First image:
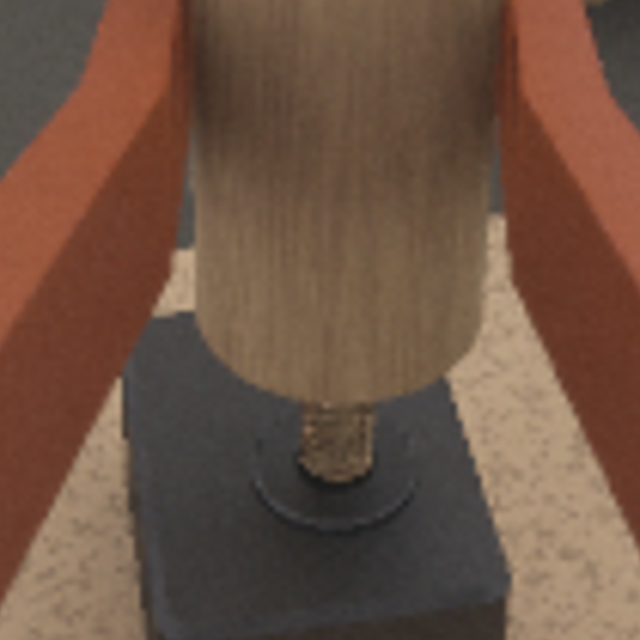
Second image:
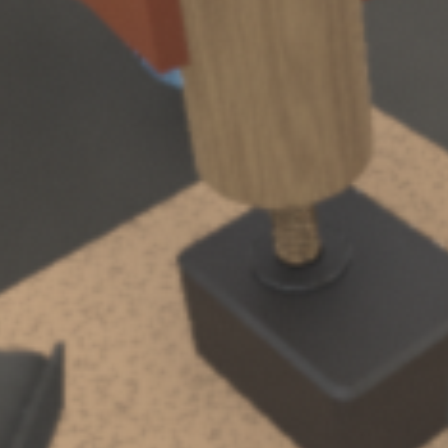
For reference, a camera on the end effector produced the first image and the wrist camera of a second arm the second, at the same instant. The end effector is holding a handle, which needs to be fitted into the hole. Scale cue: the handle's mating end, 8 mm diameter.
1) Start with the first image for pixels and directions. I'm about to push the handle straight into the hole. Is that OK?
Yes. It's lined up and straight, so push it straight in.
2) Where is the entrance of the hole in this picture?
[335, 461]
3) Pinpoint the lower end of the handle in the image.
[336, 455]
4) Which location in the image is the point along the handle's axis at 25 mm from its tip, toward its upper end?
[340, 276]
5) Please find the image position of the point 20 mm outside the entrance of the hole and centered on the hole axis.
[337, 320]
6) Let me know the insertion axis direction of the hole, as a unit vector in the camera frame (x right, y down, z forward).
[-0.02, 0.87, 0.49]
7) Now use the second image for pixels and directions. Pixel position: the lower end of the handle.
[297, 248]
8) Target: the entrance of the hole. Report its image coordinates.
[299, 252]
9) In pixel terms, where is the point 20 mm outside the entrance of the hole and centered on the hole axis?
[287, 162]
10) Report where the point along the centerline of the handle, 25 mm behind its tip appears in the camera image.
[282, 133]
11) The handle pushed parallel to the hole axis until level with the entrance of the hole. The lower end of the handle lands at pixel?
[298, 252]
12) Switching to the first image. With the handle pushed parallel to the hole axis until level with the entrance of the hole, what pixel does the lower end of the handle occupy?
[336, 462]
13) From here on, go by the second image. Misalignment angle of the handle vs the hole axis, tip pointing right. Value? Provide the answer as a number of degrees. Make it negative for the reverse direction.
0.2
